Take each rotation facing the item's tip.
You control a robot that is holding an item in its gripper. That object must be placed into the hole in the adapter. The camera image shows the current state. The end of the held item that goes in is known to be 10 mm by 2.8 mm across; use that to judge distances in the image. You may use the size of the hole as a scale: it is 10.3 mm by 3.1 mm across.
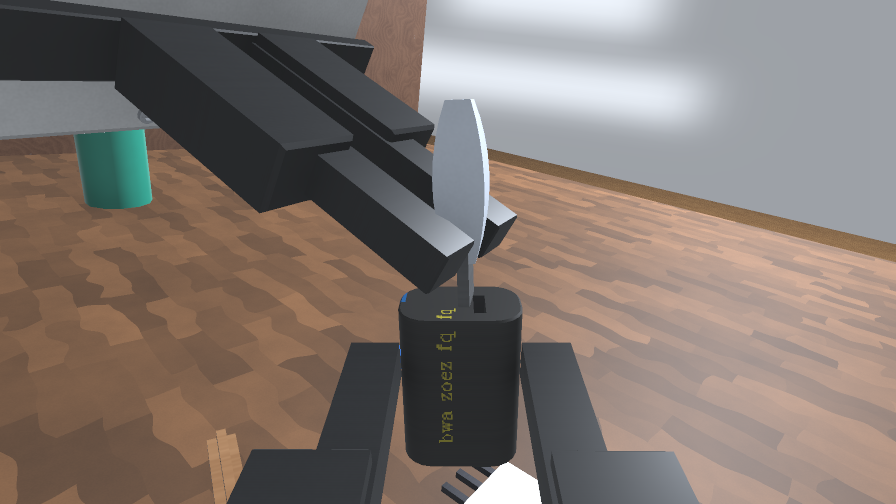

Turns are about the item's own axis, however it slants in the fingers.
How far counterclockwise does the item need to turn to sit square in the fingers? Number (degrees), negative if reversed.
20

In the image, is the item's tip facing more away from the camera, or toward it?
Away
